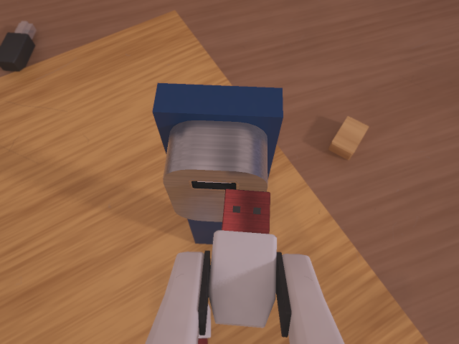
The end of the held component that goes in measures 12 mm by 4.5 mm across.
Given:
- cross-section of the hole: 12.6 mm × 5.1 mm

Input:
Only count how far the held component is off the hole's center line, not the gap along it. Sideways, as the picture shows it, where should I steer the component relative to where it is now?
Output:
Further left
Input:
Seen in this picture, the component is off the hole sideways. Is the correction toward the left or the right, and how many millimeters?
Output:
Toward the left, 9.4 mm
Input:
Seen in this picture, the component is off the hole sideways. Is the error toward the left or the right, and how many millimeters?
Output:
Toward the right, 9.4 mm
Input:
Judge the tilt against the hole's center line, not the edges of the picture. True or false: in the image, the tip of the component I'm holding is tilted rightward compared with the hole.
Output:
True
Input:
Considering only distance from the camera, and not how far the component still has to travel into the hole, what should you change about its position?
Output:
Move it farther from the camera
